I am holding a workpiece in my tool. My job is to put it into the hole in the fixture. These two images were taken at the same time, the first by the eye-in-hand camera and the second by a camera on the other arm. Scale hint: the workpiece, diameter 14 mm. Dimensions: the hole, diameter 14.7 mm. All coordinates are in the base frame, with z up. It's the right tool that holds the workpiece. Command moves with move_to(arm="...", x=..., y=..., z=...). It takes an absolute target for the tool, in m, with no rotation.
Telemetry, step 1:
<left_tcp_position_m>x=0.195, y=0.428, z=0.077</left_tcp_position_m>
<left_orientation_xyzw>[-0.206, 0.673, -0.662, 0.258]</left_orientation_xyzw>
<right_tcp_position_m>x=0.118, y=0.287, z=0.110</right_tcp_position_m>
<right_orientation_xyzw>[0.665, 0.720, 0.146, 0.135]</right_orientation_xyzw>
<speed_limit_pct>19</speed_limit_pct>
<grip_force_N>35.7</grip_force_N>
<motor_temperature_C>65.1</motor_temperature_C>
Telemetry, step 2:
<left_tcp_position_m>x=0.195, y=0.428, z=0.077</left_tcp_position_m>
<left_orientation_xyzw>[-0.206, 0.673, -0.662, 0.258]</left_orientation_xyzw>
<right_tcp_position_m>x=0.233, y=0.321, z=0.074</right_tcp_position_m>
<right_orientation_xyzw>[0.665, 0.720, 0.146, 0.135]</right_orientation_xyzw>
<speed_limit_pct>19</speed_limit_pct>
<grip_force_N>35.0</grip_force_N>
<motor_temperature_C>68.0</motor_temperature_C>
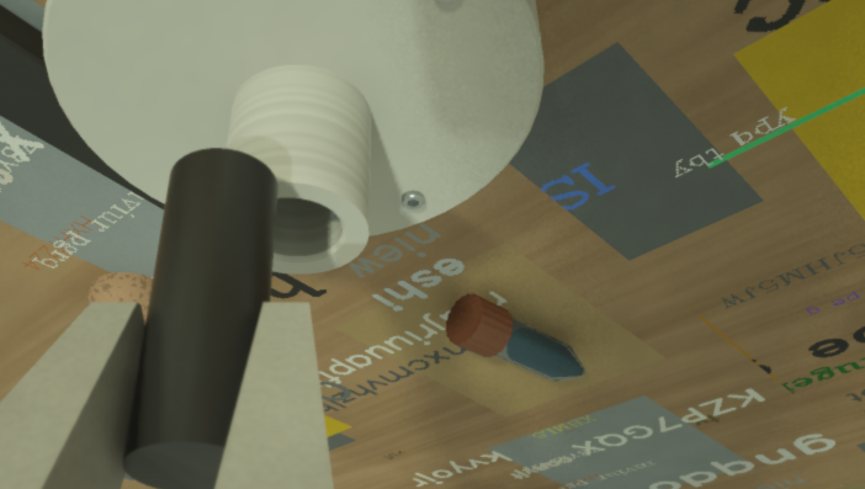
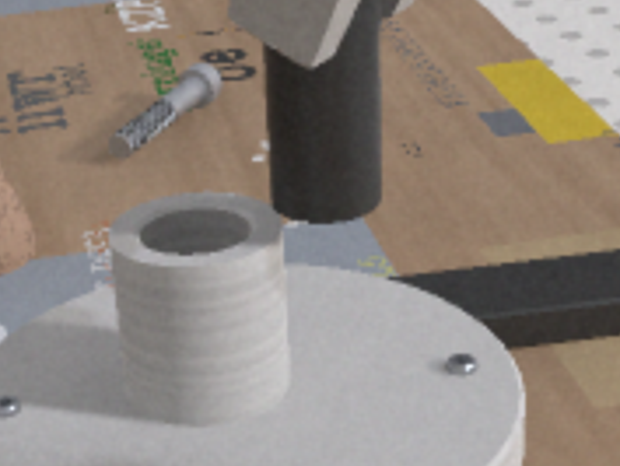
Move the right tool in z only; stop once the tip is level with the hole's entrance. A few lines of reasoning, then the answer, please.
Now at x=0.233, y=0.321, z=0.074
Move by x=0.000, y=0.000, z=-0.004
x: 0.233 + 0.000 = 0.233
y: 0.321 + 0.000 = 0.321
z: 0.074 - 0.004 = 0.070
=> move_to(arm="right", x=0.233, y=0.321, z=0.070)
